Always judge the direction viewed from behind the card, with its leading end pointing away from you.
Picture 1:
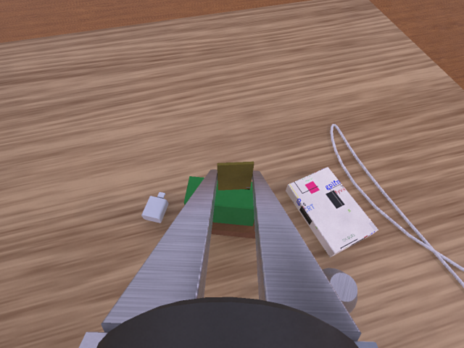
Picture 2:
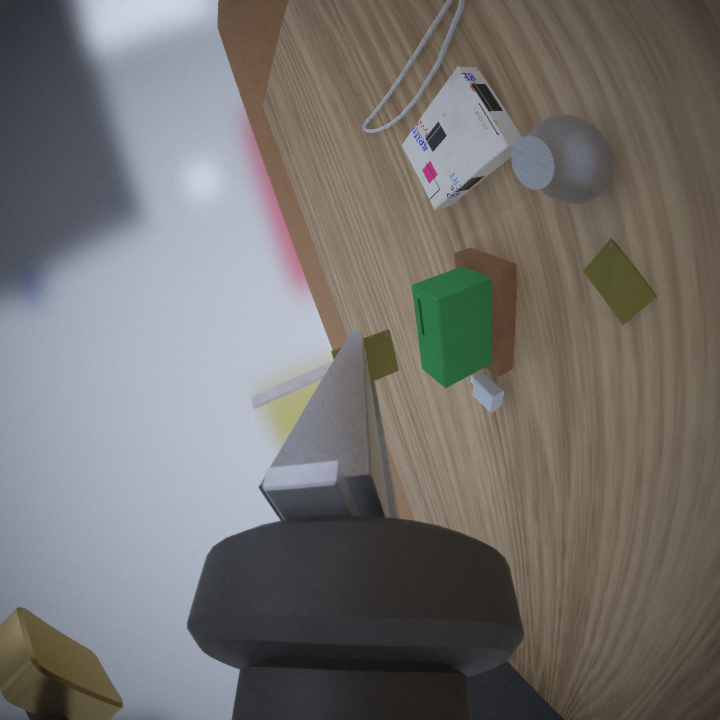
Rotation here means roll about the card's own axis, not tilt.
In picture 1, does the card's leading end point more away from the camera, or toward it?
Away

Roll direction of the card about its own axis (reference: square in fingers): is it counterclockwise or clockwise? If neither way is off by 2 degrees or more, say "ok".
Counterclockwise

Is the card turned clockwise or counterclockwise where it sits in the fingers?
Counterclockwise
